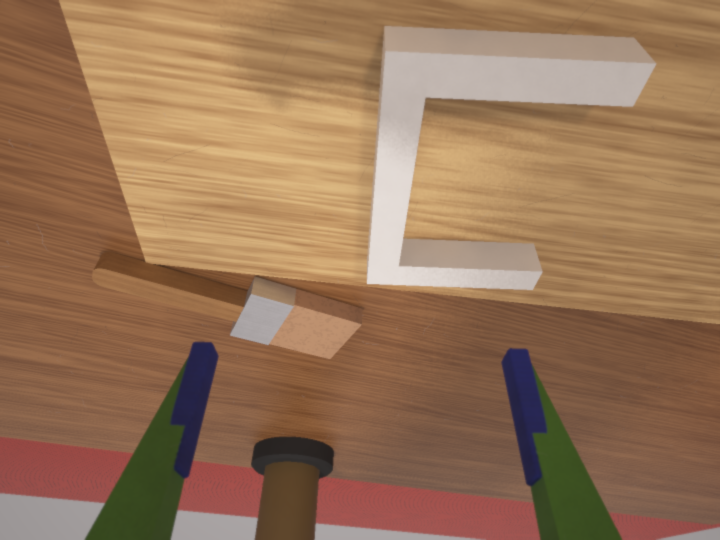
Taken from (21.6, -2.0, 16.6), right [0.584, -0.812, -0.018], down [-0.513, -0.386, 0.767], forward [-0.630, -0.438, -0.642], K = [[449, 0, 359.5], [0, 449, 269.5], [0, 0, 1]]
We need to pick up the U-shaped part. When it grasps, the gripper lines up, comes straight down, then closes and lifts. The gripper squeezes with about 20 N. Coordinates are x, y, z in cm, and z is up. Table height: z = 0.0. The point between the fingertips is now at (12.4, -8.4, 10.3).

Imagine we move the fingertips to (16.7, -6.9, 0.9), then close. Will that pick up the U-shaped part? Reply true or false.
false

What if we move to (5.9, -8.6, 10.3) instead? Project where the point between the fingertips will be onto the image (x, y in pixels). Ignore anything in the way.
(261, 422)

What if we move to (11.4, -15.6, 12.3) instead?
(513, 480)
